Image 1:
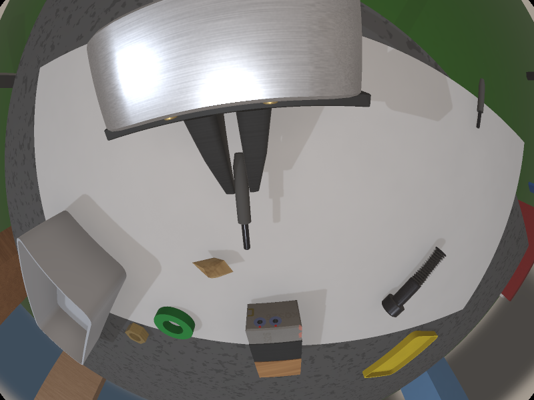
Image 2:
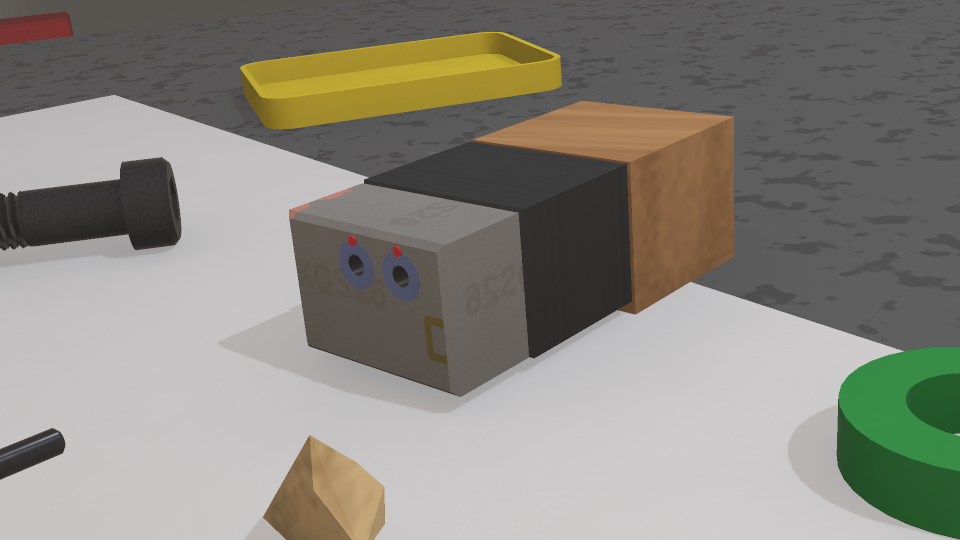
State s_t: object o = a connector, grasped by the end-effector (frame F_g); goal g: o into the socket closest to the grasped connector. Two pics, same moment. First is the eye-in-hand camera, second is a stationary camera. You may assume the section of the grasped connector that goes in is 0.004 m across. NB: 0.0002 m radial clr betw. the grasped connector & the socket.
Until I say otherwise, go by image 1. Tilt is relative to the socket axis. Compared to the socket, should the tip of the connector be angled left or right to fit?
Right.

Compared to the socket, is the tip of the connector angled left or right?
Left.

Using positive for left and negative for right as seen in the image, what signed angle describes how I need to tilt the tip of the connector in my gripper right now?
-3°

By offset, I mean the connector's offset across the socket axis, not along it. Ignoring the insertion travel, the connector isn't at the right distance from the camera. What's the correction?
Bring it closer to the camera.
